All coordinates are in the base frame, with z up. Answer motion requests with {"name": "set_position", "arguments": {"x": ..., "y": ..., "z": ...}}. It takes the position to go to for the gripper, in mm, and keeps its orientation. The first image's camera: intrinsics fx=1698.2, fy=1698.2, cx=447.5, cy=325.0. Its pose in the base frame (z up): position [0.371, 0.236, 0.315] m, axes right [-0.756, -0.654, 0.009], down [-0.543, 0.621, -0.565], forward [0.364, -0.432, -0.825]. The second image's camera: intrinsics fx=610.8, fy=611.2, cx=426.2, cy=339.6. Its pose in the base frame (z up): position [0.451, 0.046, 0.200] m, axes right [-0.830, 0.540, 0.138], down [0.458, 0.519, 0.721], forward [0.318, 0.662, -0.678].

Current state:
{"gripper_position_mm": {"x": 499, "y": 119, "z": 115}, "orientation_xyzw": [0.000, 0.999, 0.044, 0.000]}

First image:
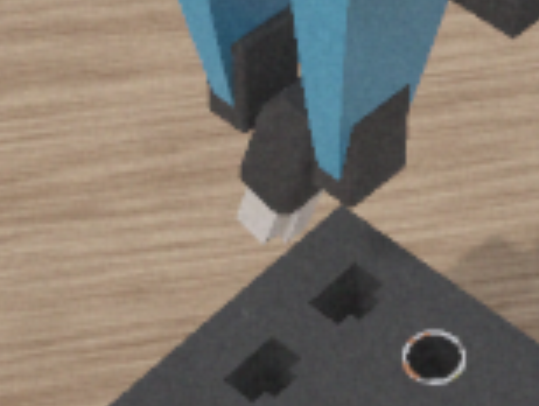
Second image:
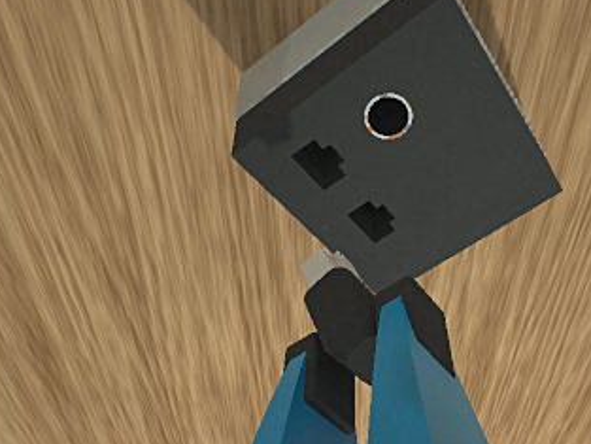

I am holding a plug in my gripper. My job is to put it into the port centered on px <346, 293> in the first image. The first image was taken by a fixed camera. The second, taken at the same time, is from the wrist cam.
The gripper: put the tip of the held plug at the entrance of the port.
{"name": "set_position", "arguments": {"x": 493, "y": 109, "z": 88}}
